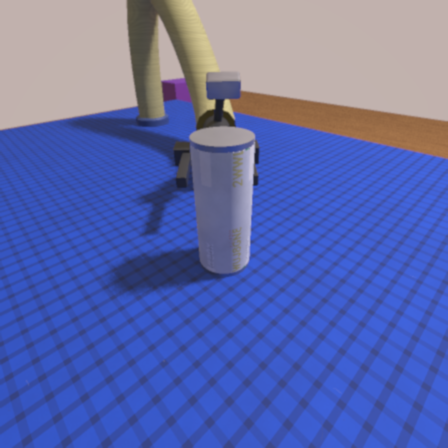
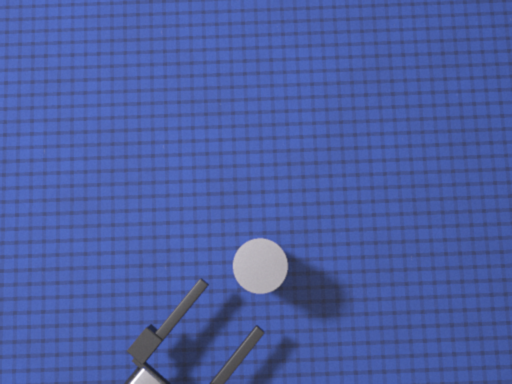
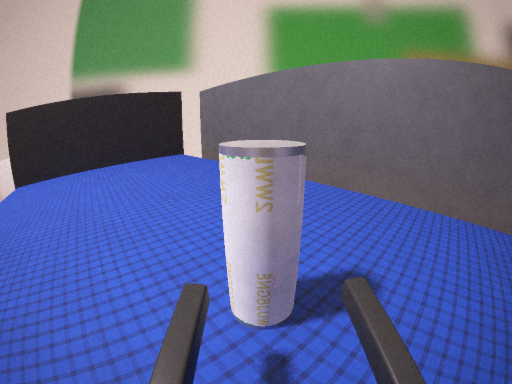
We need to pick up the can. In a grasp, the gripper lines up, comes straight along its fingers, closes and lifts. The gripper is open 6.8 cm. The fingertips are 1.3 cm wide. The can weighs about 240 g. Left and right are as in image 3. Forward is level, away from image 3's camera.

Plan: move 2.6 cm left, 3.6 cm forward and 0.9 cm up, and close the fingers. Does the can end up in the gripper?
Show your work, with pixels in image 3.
Open fingertips: (177, 241) and (285, 242)
Their height above the table: 7.6 cm
Way in: a finger hits the can at (287, 251).
Answer: No

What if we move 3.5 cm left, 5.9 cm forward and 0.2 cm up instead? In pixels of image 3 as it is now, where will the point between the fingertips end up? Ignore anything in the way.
(222, 234)

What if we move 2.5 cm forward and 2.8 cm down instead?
(272, 298)
